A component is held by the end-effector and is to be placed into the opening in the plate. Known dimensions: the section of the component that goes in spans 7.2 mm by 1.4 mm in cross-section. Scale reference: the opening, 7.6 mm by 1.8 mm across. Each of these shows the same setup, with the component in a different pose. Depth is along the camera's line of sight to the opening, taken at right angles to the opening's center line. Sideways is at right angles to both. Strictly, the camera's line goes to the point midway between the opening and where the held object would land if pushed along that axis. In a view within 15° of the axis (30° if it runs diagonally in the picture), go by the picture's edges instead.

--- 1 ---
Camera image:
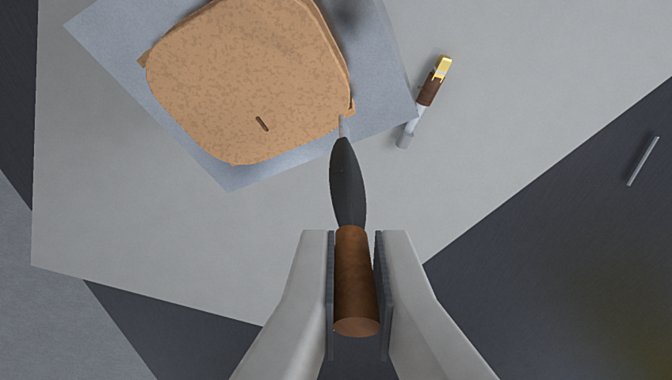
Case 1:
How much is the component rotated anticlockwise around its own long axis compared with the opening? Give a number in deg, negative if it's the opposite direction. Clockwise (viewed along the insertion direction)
-4
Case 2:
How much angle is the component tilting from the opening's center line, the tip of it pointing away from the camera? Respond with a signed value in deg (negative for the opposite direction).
-6
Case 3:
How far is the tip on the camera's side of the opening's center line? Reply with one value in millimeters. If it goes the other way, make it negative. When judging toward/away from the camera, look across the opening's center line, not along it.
20.1
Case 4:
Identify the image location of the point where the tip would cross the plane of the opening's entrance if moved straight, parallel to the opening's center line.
(343, 90)
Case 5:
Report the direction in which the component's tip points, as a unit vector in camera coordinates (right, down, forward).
[-0.03, -0.76, 0.65]

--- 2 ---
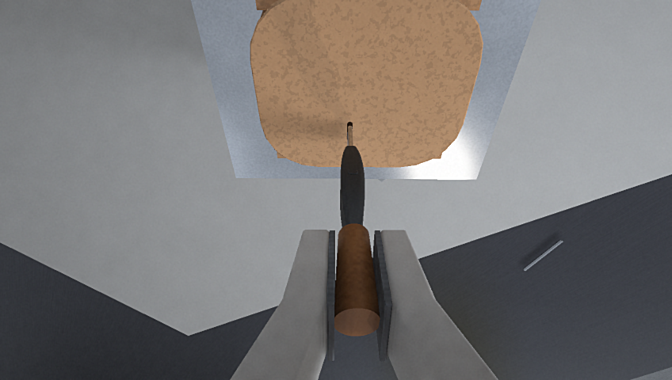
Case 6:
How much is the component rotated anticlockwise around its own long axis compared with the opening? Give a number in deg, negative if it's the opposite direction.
0
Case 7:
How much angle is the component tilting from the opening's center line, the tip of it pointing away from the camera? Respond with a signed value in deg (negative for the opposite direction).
0
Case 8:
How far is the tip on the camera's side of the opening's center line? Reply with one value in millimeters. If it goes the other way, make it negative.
0.0
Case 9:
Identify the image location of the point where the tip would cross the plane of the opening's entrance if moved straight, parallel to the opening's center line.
(349, 131)
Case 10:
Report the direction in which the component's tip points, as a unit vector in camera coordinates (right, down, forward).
[0.01, -0.69, 0.72]

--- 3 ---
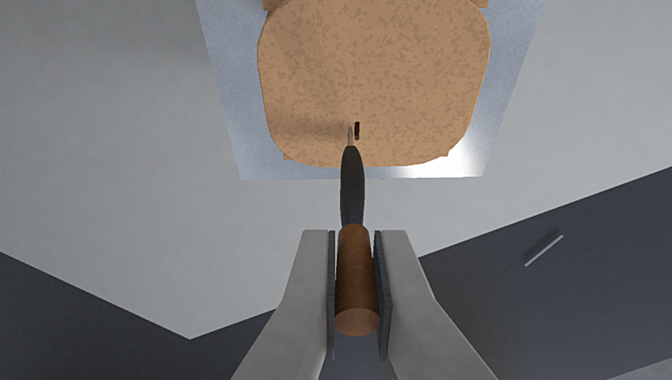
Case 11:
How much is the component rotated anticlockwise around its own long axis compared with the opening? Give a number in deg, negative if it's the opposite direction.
0
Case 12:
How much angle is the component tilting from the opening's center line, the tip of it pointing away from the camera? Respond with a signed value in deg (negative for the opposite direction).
0
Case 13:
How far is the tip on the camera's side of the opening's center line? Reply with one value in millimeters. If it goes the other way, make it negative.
-0.2
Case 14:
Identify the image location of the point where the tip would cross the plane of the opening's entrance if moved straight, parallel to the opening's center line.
(349, 132)
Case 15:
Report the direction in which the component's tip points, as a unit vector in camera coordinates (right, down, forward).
[0.01, -0.69, 0.72]

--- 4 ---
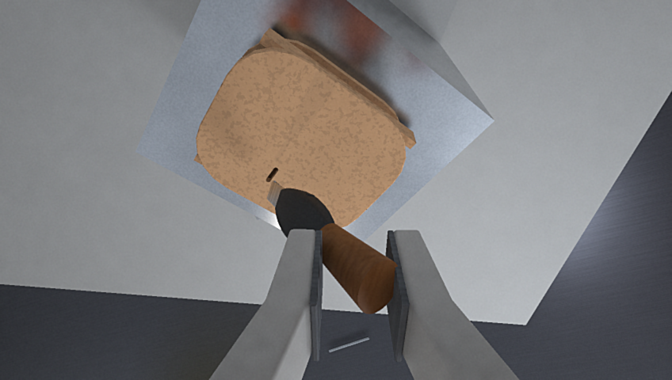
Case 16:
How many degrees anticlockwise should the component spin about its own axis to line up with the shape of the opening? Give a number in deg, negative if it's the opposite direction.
-10
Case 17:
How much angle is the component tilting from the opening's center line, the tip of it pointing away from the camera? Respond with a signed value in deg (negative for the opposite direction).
27
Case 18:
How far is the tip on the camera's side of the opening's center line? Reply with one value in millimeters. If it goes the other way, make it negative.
-0.3
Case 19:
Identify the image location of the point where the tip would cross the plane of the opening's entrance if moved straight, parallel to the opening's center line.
(275, 176)
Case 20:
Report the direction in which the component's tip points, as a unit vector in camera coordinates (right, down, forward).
[-0.47, -0.29, 0.83]
